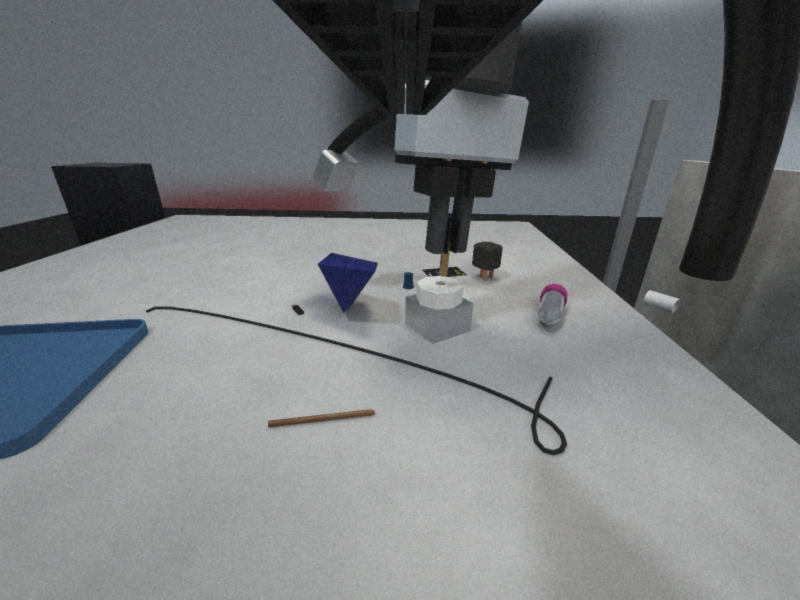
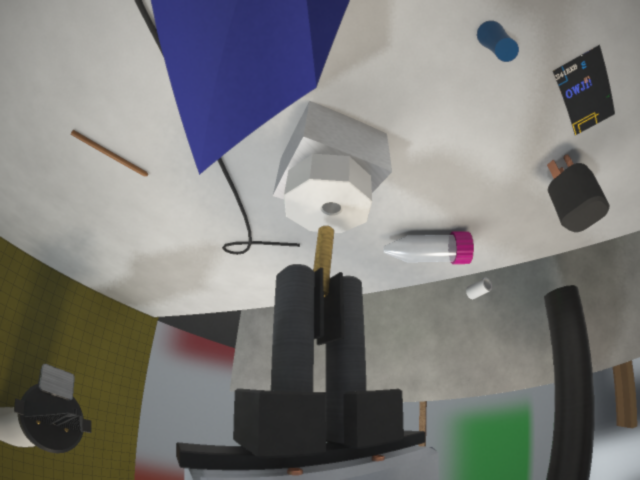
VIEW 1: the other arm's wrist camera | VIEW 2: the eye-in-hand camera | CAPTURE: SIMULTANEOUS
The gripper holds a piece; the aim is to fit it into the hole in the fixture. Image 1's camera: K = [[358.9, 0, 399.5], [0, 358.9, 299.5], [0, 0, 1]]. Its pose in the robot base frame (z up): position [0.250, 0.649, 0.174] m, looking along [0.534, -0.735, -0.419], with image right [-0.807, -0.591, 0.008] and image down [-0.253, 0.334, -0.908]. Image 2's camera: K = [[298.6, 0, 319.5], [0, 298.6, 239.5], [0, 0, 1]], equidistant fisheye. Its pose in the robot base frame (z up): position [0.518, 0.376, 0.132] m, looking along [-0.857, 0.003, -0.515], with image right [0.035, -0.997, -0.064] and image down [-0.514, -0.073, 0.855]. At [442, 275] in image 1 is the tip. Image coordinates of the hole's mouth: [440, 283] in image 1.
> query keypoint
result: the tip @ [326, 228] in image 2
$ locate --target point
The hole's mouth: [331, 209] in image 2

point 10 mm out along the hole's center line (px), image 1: [440, 273]
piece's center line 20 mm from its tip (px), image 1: [445, 255]
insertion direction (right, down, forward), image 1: [-0.01, 0.91, 0.42]
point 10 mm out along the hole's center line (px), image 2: [330, 226]
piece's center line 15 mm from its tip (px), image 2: [323, 257]
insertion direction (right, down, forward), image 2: [0.06, -0.85, 0.51]
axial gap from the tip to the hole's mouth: 8.9 mm
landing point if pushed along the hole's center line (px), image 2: [327, 212]
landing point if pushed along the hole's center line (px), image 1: [442, 284]

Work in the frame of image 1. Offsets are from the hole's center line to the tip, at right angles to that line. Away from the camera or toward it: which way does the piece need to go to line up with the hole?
away

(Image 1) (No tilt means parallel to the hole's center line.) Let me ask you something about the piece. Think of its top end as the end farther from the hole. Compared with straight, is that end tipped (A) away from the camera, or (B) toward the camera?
B

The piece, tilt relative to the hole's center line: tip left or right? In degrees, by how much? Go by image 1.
left, 2.0°

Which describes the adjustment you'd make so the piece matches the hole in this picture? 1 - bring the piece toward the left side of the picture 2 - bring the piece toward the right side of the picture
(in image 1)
1

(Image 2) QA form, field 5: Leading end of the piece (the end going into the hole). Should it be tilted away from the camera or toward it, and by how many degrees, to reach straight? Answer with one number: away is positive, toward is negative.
3.6°

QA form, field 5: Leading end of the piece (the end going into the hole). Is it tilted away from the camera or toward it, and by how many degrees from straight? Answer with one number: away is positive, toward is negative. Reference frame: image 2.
-3.6°
